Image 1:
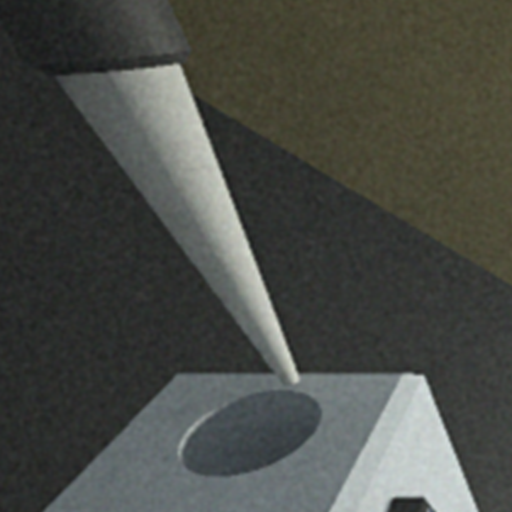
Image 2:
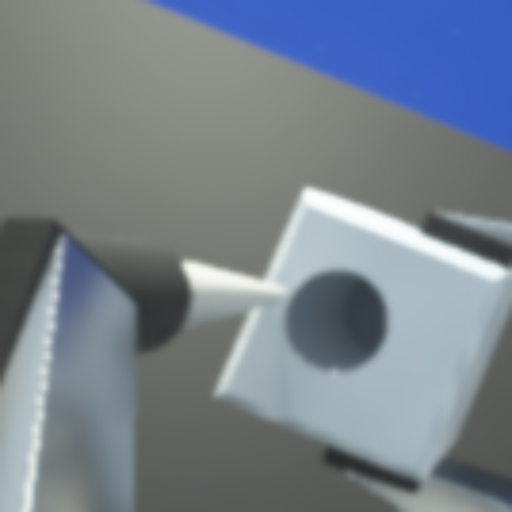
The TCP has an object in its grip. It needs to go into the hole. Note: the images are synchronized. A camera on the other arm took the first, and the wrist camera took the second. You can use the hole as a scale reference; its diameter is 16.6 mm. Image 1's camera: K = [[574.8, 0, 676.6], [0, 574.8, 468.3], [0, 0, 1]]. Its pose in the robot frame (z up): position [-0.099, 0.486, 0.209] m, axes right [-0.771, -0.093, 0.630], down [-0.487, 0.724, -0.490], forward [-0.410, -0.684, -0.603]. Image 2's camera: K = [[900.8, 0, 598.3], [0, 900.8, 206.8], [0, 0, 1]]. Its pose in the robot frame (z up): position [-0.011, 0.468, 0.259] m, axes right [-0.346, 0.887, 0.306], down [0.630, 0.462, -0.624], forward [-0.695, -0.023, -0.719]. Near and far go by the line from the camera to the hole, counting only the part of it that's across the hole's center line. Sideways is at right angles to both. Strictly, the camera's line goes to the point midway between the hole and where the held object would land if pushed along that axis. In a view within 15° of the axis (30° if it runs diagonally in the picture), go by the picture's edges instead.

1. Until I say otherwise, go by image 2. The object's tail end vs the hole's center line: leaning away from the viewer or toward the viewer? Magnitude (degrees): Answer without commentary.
away, 7 deg
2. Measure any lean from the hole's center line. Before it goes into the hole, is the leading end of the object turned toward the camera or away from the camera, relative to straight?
toward
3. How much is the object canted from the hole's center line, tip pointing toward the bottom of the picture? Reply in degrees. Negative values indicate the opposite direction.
1
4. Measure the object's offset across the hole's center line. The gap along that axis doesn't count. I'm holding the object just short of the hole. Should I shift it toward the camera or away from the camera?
I should shift it toward the camera.
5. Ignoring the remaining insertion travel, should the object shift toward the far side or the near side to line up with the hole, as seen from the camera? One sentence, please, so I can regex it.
It should shift toward the near side.
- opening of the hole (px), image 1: x=252, y=430
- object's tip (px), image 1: x=291, y=381
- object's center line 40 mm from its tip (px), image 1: x=95, y=25
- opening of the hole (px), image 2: x=336, y=321
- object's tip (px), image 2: x=280, y=294
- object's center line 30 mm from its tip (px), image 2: x=174, y=296
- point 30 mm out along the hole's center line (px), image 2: x=272, y=330
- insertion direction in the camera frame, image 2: [-0.02, 0.09, 1.00]
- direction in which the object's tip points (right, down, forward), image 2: [0.10, 0.09, 0.99]
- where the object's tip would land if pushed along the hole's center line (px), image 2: x=281, y=294
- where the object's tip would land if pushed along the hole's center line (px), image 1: x=292, y=382
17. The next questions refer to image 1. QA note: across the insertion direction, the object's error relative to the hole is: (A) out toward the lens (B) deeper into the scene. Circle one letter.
B
